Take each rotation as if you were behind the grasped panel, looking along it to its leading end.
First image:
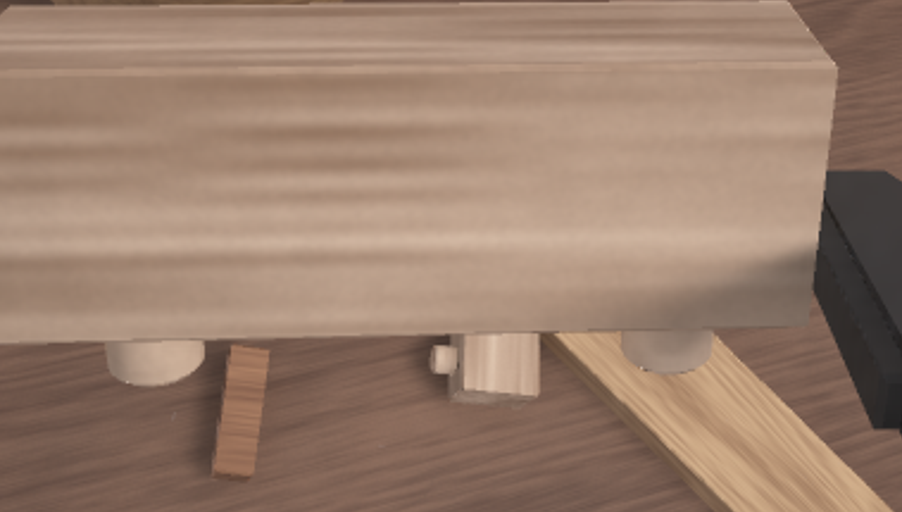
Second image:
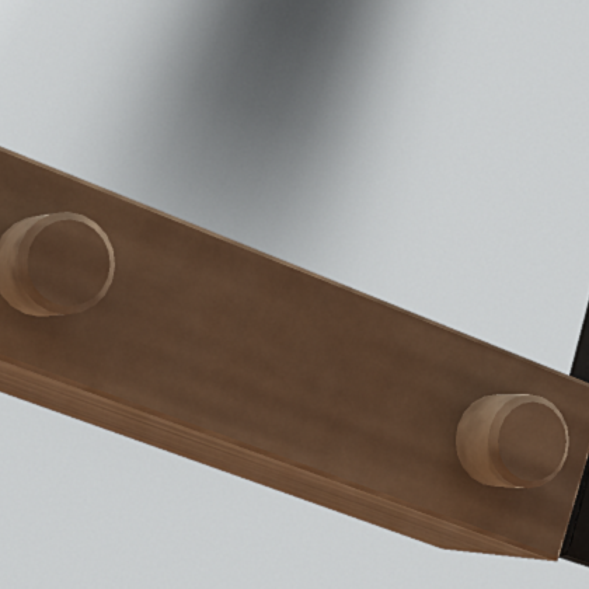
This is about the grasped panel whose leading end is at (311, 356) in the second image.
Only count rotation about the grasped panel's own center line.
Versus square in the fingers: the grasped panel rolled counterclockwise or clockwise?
Counterclockwise
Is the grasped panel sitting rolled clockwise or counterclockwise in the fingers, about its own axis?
Counterclockwise
